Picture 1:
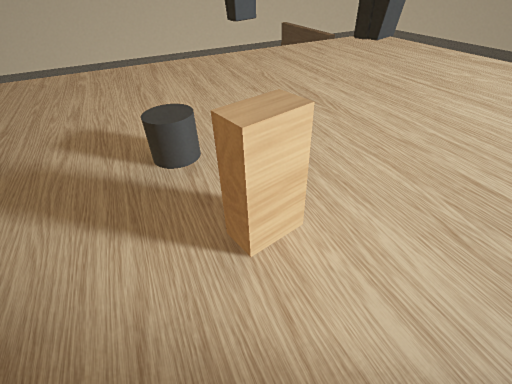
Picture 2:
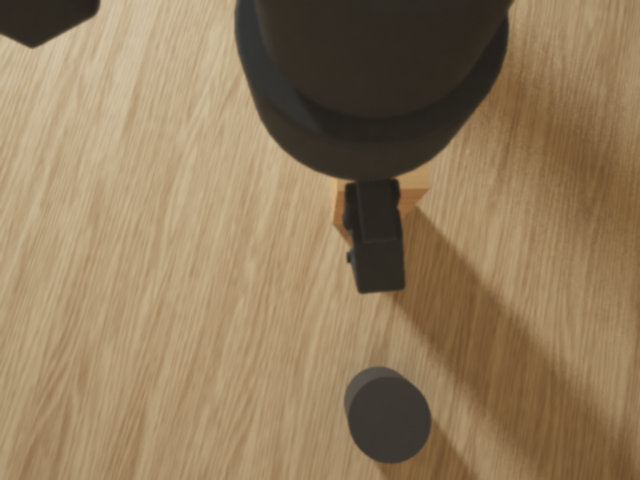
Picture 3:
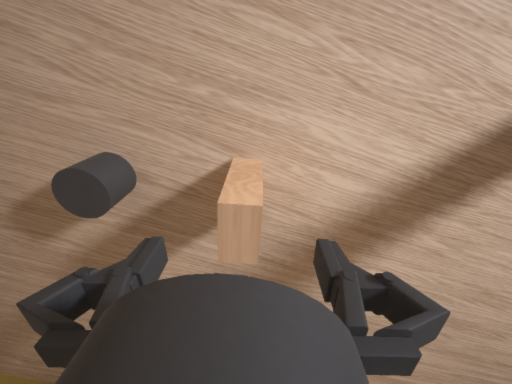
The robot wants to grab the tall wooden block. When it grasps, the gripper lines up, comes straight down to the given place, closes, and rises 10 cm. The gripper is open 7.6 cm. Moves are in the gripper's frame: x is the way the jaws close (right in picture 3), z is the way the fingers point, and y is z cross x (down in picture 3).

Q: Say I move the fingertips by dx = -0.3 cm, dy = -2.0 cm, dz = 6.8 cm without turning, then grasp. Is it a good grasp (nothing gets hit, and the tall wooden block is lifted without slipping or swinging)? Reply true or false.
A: false

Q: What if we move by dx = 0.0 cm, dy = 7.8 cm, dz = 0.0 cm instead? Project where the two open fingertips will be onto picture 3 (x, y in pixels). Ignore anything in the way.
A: (186, 341) and (300, 343)

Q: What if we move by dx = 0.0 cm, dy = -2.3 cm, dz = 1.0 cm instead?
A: (166, 199) and (315, 201)

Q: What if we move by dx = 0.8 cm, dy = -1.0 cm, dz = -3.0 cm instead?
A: (151, 281) and (355, 285)

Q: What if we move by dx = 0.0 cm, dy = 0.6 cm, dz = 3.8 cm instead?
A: (189, 218) and (301, 220)

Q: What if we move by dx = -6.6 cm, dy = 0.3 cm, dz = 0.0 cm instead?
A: (43, 251) and (187, 253)

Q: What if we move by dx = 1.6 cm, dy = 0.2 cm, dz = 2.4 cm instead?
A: (208, 225) and (332, 227)

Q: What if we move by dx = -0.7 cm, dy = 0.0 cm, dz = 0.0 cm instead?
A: (153, 248) and (301, 250)
